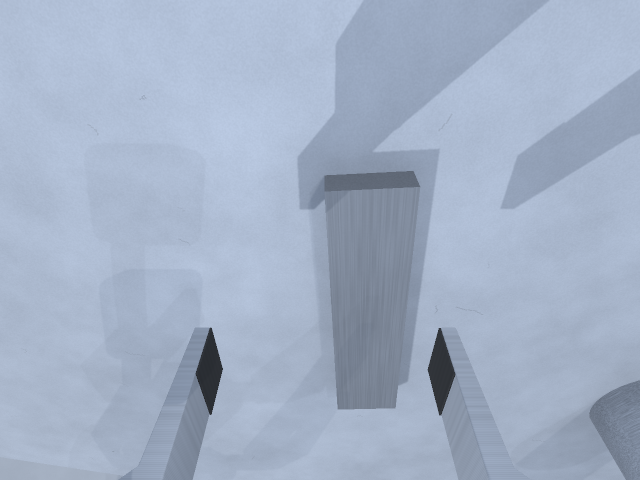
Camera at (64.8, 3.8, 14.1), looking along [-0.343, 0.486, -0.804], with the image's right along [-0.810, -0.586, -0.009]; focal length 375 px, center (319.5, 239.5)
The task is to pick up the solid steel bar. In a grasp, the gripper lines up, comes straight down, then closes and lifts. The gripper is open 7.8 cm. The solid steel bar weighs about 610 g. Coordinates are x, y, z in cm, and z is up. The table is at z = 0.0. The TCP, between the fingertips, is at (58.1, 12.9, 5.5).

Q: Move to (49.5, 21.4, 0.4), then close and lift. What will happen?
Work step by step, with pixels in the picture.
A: Open fingertips: (294, 399) and (412, 400)
Their height above the table: 0.4 cm
Way in: clear.
The fingers overlap it by 0.9 cm from their tips.
Width at the pads: 3.6 cm
Once gripped, the pads press on it head-on.
Weight: about 610 g
Center of mass: (367, 315), 7.7 cm horizontally from the middle of where it's gripped
That's more twist than the pads can resist.
Answer: It swings in the fingers, since they grip too far from its center of mass.

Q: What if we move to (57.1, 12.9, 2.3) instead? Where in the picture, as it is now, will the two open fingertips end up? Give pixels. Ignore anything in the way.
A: (253, 297) and (431, 297)

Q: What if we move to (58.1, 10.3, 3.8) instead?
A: (260, 275) and (474, 275)
